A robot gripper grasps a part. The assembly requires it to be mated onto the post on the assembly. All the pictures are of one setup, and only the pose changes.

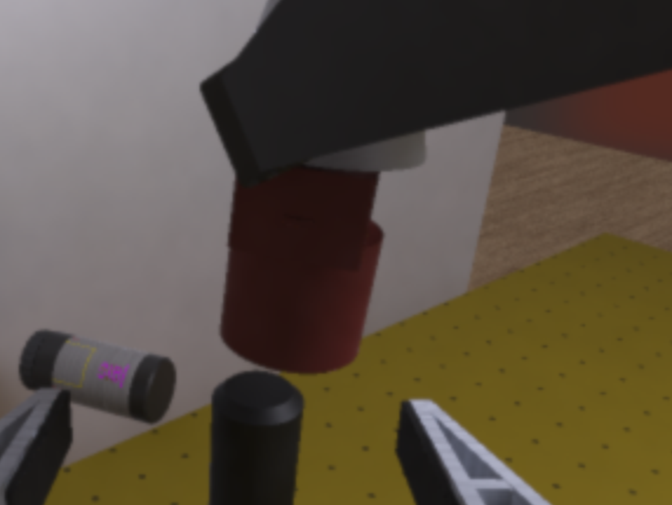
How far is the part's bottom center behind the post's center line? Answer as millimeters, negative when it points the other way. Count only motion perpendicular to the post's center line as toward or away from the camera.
-3.8
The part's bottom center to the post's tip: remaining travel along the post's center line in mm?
12.1 mm

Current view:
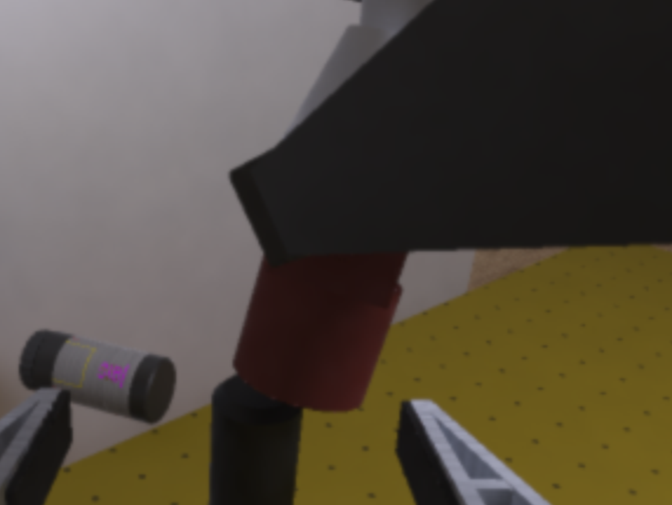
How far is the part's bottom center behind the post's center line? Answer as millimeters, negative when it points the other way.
-4.1
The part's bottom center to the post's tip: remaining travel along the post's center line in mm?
4.7 mm

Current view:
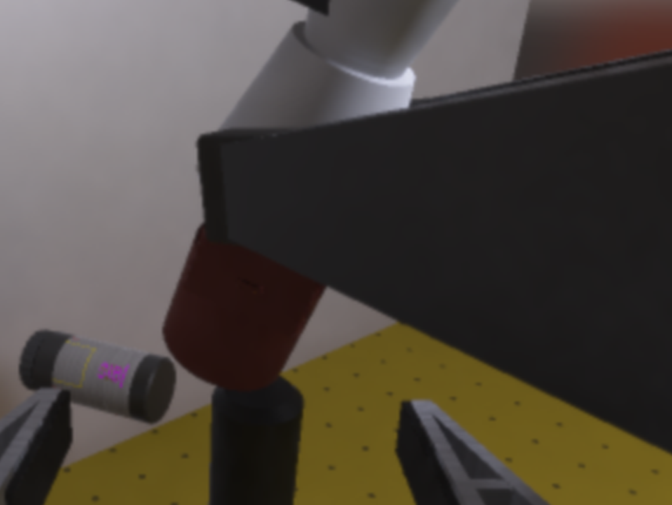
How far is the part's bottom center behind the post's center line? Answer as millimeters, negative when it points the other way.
+4.6
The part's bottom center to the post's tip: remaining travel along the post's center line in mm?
5.8 mm

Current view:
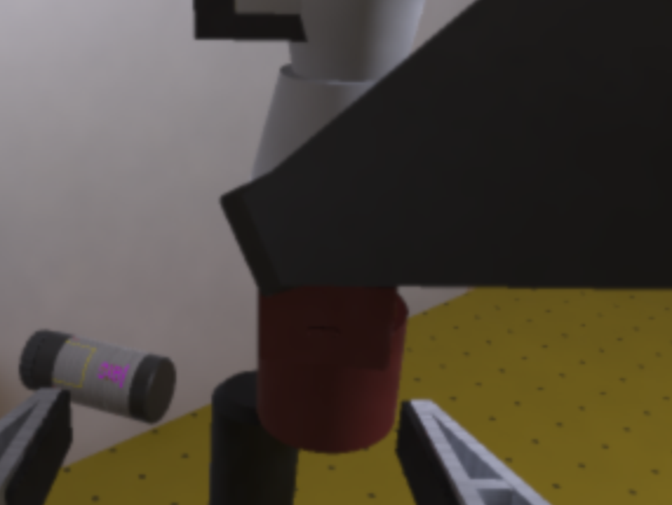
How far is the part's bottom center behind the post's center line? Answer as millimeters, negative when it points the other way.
-6.1
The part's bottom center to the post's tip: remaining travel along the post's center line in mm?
0.8 mm

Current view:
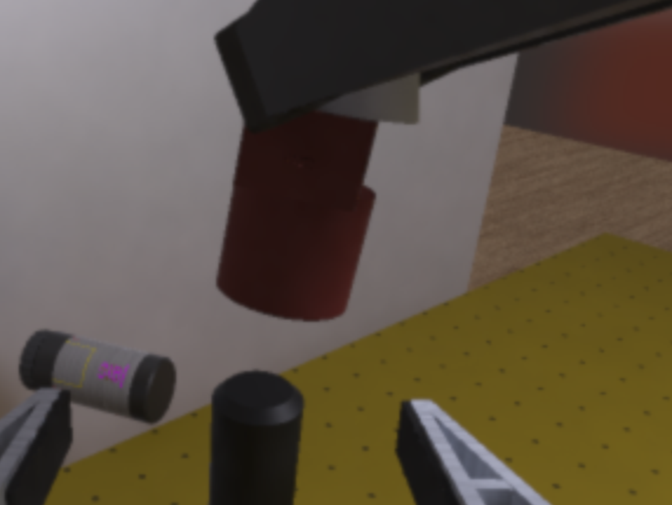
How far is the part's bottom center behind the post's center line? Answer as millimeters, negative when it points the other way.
+4.9
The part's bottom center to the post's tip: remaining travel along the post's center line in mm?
15.6 mm
